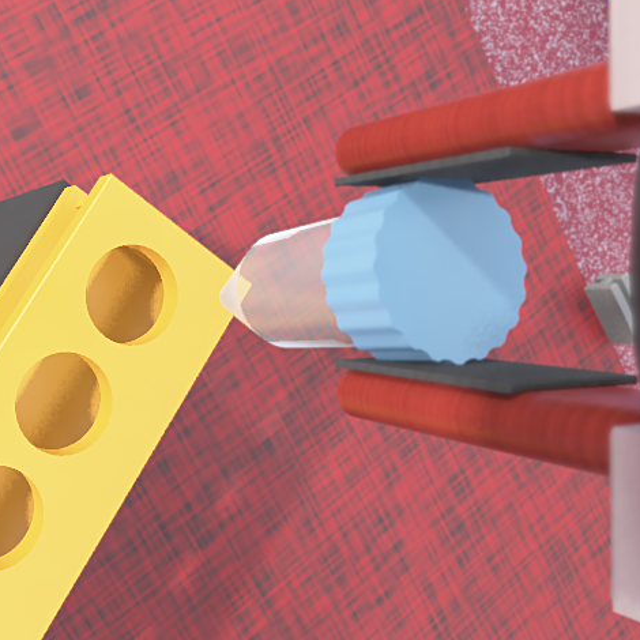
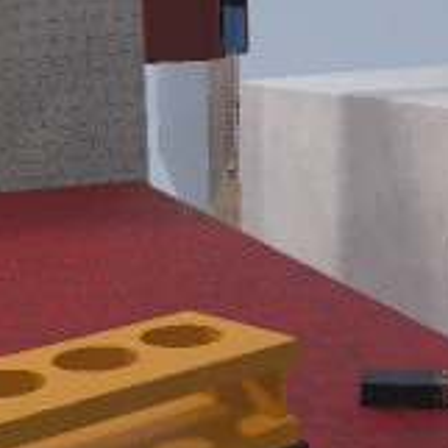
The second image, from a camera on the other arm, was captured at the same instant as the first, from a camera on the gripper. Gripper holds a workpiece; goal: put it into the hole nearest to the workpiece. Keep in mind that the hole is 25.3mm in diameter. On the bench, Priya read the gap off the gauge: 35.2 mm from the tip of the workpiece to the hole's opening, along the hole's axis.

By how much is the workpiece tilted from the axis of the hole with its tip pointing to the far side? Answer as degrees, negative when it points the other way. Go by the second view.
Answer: -5
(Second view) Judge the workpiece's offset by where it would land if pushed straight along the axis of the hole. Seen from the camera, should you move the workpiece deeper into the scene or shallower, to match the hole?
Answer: Deeper
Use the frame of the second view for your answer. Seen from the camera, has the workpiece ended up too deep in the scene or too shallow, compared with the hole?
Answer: Too shallow
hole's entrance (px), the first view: (132, 295)
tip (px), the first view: (230, 297)
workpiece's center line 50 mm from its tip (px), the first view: (417, 272)
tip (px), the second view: (196, 218)
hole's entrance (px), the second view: (181, 335)
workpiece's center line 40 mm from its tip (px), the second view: (195, 73)
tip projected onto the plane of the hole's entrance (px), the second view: (199, 336)
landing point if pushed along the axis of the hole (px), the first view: (152, 294)
